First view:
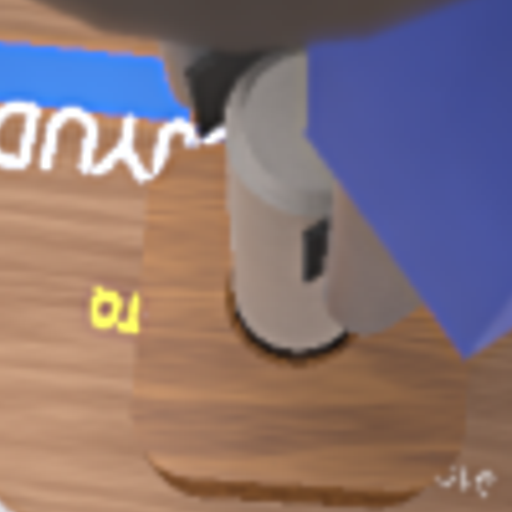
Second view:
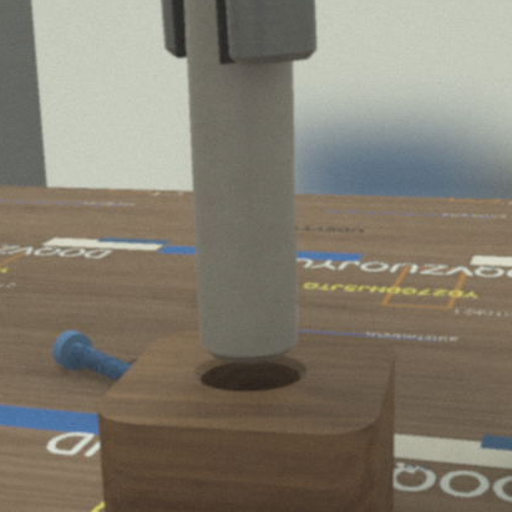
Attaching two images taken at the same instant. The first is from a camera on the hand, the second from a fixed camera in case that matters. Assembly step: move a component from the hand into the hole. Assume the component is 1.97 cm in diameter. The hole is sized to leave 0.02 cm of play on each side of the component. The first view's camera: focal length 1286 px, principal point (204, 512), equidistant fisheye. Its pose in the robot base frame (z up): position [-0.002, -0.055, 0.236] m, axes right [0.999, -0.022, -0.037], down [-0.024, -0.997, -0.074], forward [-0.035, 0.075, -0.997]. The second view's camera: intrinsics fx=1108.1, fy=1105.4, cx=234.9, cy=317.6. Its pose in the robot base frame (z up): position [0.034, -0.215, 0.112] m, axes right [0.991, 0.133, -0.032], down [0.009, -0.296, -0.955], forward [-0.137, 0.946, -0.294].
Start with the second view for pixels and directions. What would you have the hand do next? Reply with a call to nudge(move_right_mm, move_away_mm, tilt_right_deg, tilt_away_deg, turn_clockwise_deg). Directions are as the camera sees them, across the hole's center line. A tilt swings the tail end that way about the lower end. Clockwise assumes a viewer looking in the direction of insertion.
nudge(0.1, 0.1, 0, 0, 0)
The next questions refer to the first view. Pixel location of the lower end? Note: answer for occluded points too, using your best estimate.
(297, 290)
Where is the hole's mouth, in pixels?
(297, 297)
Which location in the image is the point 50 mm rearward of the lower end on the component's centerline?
(311, 188)
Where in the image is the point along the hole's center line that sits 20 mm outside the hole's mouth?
(301, 264)
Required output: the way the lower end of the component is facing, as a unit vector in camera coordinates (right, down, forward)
[0.04, 0.07, 1.00]
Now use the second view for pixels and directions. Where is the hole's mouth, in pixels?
(250, 371)
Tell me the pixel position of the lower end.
(249, 350)
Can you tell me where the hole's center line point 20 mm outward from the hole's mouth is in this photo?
(247, 275)
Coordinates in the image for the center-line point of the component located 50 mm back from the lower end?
(241, 97)
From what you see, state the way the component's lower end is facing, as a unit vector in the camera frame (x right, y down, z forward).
[0.03, 0.95, 0.29]
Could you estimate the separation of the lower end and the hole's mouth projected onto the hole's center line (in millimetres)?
4.5 mm
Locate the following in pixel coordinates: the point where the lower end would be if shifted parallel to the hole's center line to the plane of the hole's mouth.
(249, 371)
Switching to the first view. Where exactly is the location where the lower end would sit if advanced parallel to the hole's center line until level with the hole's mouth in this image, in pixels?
(296, 297)
